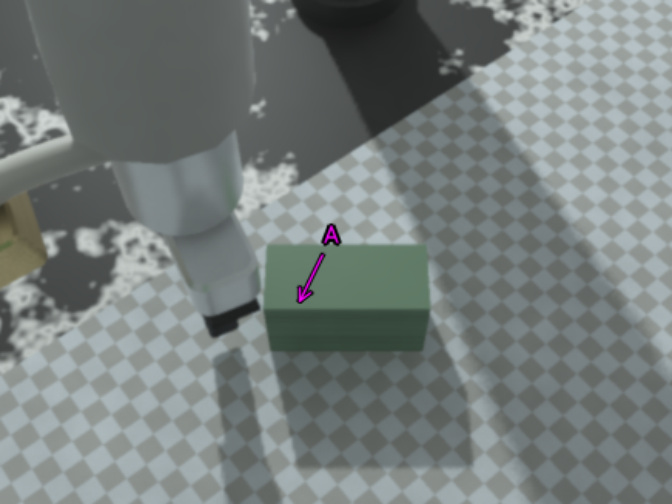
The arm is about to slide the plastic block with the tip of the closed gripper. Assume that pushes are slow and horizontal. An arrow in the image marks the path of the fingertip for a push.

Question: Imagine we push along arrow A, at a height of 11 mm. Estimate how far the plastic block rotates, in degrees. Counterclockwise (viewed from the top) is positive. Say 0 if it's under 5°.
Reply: 28
